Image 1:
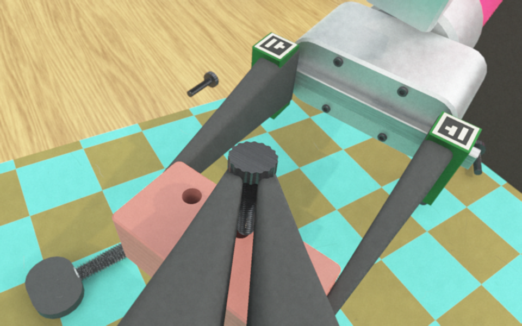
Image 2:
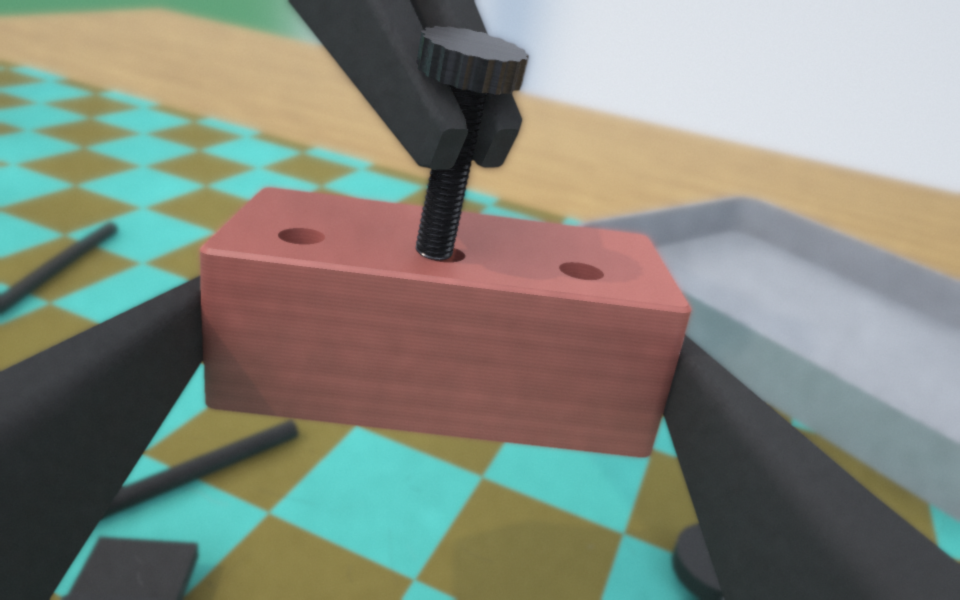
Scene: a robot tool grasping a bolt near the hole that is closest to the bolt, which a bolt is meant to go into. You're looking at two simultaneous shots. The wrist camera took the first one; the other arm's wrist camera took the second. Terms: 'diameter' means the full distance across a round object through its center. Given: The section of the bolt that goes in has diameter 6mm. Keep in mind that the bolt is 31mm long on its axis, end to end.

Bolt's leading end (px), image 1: (245, 228)
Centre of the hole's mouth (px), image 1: (240, 229)
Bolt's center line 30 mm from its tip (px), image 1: (252, 160)
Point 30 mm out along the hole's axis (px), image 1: (245, 173)
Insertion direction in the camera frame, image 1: [-0.09, 0.65, 0.75]
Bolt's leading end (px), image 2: (433, 251)
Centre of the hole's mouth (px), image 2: (442, 253)
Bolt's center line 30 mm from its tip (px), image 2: (473, 54)
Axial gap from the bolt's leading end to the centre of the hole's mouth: 1 mm
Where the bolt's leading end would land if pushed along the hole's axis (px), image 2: (433, 254)
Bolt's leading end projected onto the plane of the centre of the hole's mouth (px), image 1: (245, 229)
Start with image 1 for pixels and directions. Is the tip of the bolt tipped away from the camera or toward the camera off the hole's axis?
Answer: Toward
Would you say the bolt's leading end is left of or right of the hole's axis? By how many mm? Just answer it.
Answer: Right, 2 mm
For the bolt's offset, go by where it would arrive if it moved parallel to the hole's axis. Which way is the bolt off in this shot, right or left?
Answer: It's off to the right.
